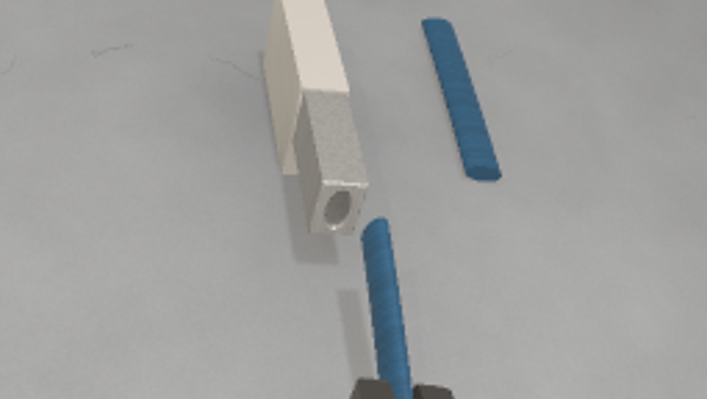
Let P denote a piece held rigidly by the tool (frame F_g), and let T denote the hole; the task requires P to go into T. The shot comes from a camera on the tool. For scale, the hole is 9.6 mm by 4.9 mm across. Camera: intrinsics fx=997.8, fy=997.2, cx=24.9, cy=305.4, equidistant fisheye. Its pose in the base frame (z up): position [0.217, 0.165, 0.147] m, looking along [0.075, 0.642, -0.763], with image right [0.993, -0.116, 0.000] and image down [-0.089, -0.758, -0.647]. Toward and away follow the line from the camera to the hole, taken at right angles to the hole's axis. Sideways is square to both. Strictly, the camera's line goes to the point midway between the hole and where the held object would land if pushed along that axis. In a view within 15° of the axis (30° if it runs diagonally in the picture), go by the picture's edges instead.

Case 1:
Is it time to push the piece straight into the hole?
Not yet. Swing the piece's tail end 3° right and 9° to the near side, pivoting on its tip. Roll it 3° counterclockwise, as seen from its tail end. Move the piece 6.1 mm left. Then guide it straight in.
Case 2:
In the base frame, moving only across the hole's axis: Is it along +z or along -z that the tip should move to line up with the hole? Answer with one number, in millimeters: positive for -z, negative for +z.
2.3
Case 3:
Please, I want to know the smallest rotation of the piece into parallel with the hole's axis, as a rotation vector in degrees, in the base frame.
[-9, 2, 0]
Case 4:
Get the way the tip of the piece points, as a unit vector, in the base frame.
[0.18, 0.97, 0.16]
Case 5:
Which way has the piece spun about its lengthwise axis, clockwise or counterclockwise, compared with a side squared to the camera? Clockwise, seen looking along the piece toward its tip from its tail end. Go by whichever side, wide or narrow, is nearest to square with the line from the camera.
clockwise
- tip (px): [374, 231]
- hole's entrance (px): [338, 210]
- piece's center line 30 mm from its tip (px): [393, 373]
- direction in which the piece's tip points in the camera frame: [0.07, -0.85, 0.52]
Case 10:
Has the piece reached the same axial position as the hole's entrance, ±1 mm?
no
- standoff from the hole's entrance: 7.6 mm
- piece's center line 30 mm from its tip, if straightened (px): [401, 358]
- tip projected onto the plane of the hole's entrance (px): [368, 203]
